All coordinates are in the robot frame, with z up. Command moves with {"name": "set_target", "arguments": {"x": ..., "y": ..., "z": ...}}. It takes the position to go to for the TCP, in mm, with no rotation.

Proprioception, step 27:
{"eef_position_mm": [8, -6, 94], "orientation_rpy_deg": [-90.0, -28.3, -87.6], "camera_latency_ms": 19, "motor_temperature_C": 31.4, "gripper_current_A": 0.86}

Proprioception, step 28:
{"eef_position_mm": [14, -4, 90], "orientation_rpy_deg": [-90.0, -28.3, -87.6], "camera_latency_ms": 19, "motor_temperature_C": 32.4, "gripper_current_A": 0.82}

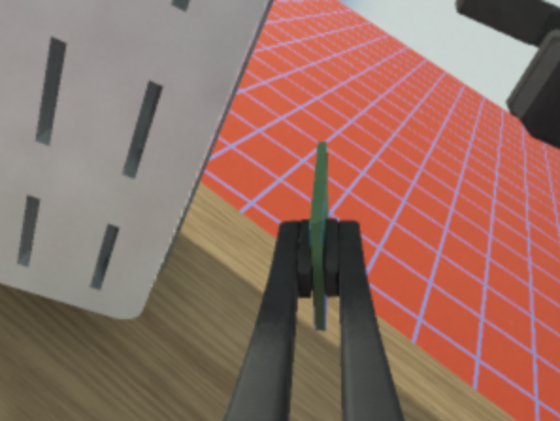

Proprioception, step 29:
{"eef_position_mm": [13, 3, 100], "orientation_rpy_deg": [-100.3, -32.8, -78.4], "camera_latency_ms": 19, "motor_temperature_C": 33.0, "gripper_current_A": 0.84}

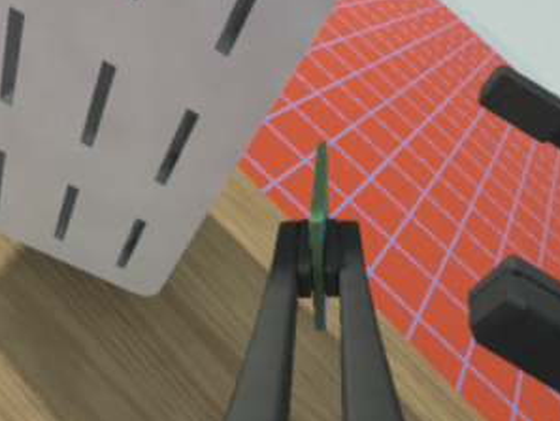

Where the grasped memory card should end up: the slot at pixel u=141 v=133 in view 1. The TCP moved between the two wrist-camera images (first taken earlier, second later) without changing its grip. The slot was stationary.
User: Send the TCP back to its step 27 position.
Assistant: {"name": "set_target", "arguments": {"x": 8, "y": -6, "z": 94}}
